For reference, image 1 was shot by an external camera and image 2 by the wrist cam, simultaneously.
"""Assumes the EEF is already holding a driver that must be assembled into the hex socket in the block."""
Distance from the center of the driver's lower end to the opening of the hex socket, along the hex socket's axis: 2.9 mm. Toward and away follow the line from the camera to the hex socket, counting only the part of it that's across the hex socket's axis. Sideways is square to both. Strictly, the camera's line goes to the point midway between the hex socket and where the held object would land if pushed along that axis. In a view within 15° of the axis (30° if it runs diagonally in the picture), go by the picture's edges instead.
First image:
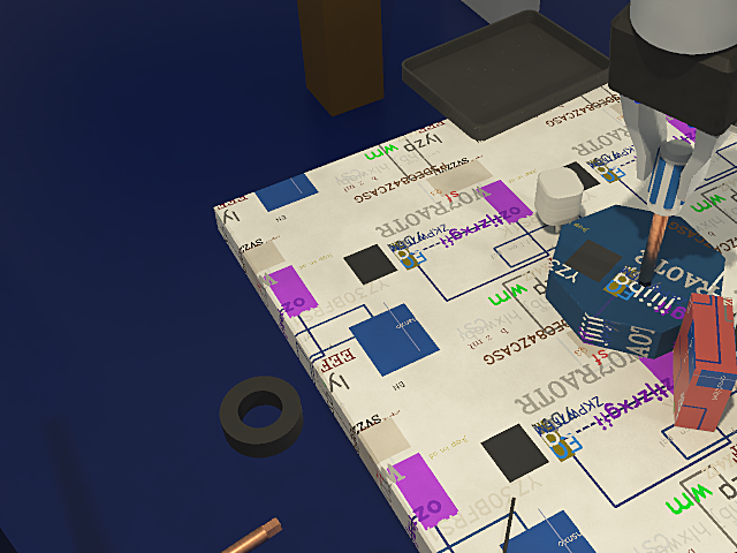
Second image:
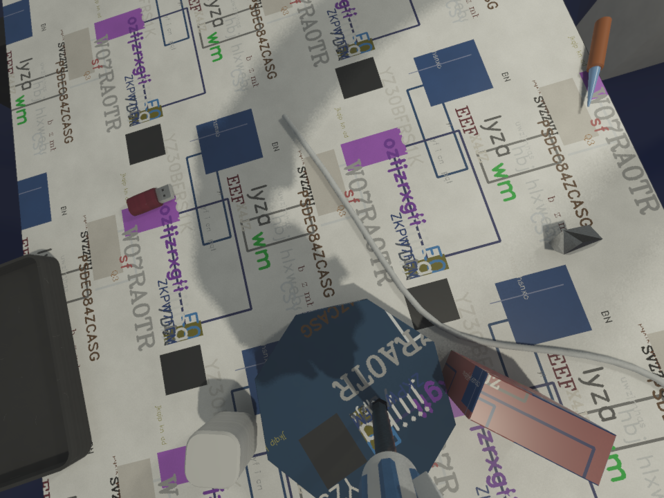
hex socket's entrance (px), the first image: (644,282)
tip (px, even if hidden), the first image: (644,278)
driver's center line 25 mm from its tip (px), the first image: (651,254)
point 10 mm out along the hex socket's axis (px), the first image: (647,272)
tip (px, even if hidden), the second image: (379,409)
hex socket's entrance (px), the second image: (380,406)
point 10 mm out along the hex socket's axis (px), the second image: (381,413)
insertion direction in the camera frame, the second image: [0.10, 0.15, 0.98]
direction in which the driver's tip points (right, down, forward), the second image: [0.10, 0.15, 0.98]
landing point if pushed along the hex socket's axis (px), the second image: (378,407)
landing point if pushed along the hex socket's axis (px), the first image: (643,281)

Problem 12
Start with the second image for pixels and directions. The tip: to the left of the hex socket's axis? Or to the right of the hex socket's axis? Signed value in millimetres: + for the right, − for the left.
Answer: -0.8
